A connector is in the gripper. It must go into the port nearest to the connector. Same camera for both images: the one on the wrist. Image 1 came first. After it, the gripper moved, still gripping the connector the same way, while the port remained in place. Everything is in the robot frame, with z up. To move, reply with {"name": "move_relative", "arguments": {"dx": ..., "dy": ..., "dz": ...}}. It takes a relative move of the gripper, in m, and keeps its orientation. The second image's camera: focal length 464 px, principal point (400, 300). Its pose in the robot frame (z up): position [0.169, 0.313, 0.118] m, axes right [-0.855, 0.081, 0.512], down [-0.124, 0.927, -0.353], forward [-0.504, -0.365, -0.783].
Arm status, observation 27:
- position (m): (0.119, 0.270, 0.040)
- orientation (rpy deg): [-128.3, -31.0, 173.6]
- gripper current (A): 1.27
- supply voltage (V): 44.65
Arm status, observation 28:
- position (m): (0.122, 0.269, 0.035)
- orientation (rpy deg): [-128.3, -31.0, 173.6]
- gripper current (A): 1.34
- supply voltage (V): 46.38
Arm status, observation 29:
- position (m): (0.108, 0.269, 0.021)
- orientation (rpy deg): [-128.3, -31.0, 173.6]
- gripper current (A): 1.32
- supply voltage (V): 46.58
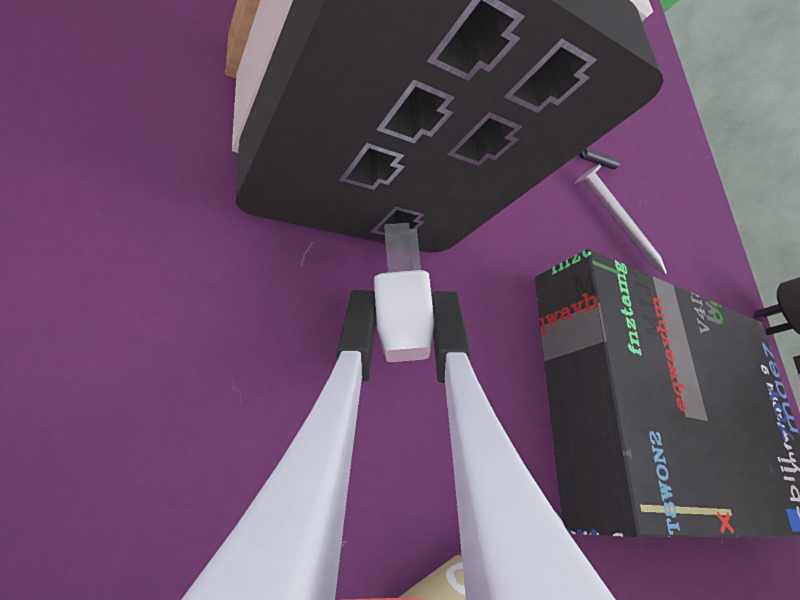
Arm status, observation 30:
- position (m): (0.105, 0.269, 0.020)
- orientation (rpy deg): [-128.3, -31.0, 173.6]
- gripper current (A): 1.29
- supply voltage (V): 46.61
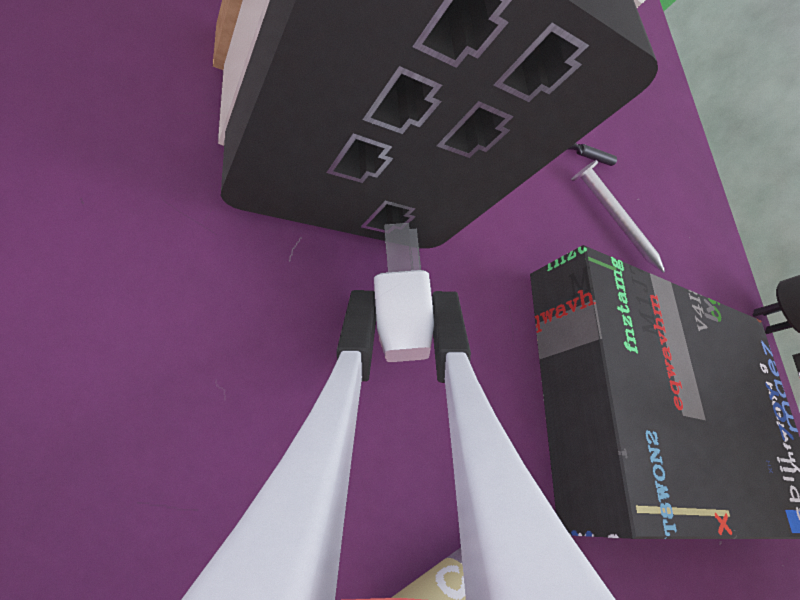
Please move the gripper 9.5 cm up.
{"name": "move_relative", "arguments": {"dx": 0.000, "dy": 0.000, "dz": 0.095}}
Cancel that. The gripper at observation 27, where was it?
(0.119, 0.270, 0.040)
